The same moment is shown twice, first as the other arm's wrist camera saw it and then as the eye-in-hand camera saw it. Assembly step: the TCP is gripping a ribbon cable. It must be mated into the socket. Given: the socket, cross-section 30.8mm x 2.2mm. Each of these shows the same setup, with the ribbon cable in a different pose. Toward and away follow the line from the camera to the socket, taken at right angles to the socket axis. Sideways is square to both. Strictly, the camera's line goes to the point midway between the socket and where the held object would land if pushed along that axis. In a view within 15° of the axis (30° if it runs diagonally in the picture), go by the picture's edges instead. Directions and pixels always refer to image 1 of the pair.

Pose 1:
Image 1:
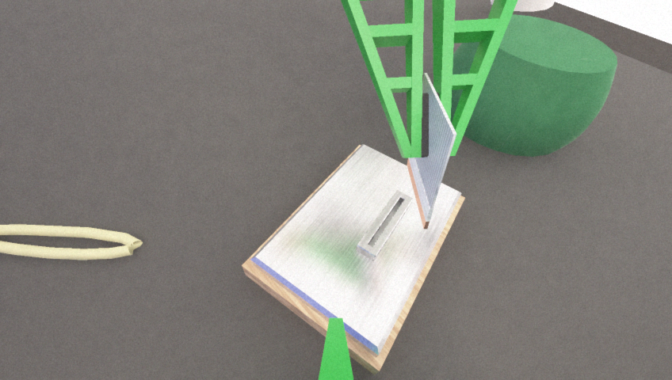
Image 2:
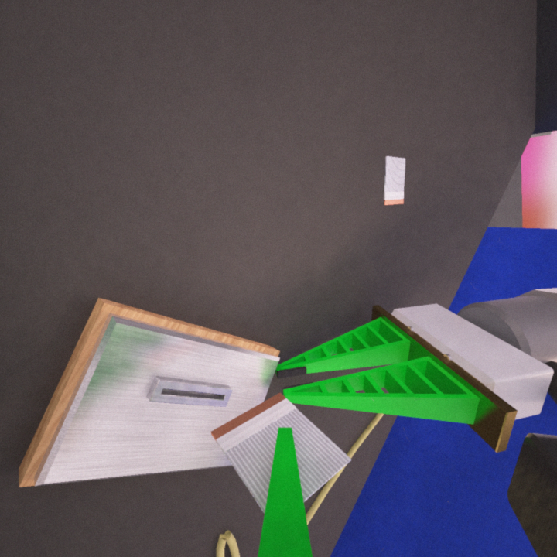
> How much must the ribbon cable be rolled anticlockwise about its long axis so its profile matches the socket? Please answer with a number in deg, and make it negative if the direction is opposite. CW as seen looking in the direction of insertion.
-34.6

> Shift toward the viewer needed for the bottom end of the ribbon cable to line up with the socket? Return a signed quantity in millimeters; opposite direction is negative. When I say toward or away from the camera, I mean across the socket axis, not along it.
-5

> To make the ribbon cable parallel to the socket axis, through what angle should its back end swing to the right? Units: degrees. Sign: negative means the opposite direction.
7.9

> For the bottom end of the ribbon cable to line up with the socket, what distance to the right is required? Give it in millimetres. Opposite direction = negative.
-6

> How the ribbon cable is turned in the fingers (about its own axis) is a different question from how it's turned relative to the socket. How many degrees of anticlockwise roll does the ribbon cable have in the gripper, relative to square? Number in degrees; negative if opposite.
-0.2

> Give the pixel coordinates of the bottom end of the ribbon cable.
(416, 193)

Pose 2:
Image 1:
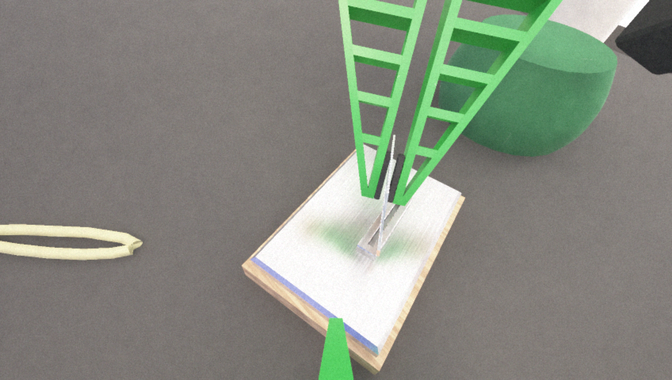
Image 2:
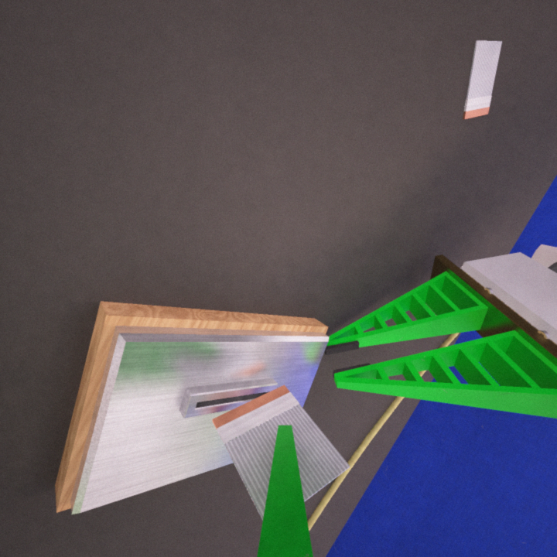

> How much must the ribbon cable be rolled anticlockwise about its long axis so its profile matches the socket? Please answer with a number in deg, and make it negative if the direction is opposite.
-22.3

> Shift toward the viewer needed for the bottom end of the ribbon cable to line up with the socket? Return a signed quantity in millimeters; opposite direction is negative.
-5

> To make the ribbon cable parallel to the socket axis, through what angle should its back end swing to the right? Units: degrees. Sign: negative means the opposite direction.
6.8

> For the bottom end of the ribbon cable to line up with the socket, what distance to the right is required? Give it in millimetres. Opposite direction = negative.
1

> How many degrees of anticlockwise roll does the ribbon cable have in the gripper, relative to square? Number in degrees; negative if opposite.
-0.3

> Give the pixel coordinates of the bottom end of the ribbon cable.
(381, 225)

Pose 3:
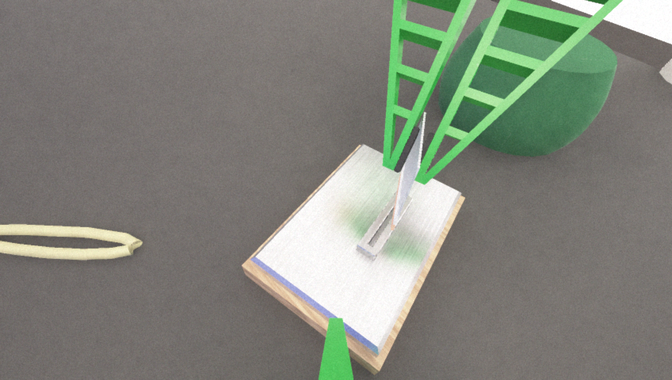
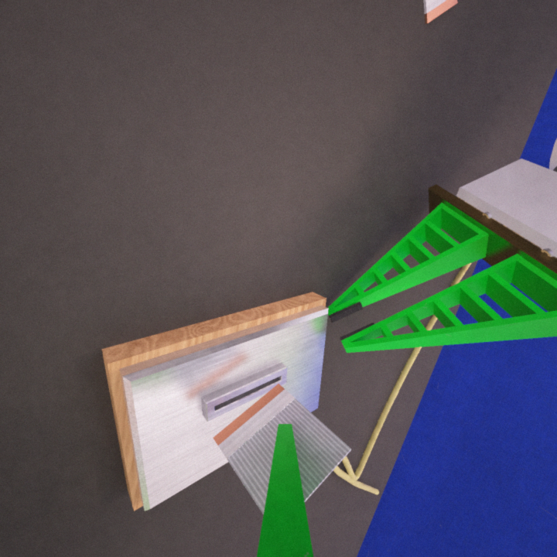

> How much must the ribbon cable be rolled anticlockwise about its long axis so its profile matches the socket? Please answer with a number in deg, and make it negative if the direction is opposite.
-19.2

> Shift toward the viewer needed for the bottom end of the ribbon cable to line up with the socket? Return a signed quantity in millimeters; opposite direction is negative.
6

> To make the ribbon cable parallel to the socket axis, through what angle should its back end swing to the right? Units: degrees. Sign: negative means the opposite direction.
0.0

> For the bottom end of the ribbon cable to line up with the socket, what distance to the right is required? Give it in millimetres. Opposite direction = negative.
-1

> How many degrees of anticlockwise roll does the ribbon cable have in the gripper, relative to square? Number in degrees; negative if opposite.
15.7

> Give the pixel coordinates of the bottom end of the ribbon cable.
(396, 201)

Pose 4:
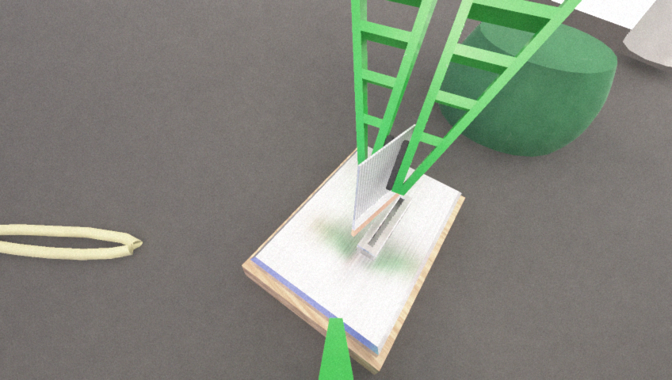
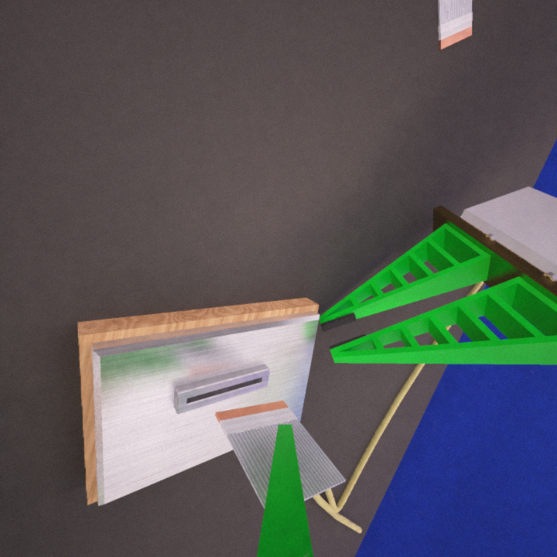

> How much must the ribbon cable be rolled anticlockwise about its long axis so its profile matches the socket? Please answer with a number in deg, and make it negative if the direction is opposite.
9.9

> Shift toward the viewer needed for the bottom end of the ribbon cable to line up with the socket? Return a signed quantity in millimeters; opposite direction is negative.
-5

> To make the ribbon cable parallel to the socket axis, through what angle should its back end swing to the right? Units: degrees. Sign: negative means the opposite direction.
4.9

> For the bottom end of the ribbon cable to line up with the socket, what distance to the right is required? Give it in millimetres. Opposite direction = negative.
5

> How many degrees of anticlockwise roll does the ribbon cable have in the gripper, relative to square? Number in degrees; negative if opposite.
-20.1

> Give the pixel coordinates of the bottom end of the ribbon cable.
(376, 214)

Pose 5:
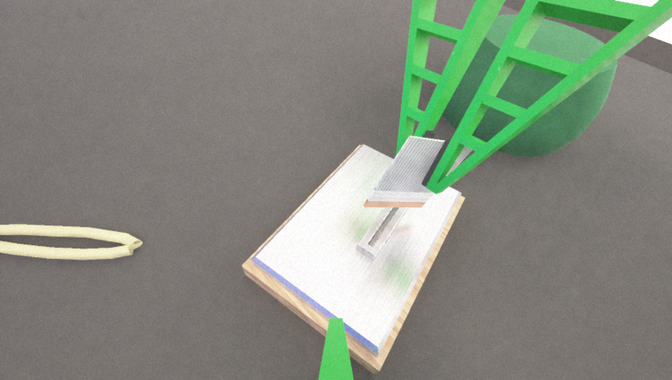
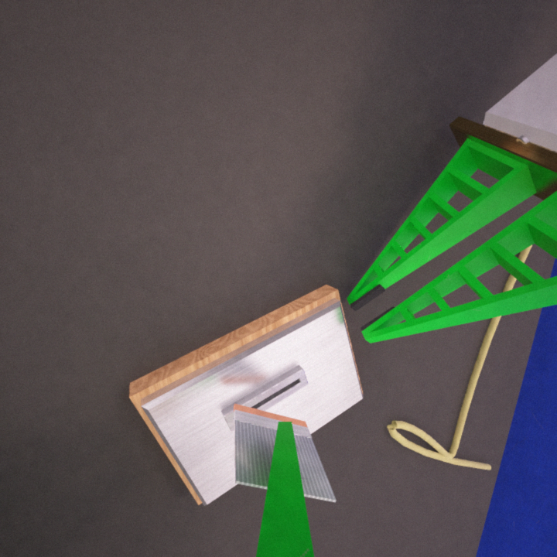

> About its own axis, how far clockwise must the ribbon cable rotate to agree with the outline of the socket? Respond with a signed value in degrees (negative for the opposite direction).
-41.0

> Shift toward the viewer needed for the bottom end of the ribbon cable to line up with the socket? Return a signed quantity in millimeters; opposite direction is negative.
2

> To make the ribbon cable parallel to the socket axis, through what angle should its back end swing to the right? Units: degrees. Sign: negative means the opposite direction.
-12.7

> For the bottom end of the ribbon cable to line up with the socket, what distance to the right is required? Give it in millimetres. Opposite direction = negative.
0

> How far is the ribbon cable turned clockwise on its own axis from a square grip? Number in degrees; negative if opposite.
23.5

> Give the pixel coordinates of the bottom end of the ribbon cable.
(393, 206)
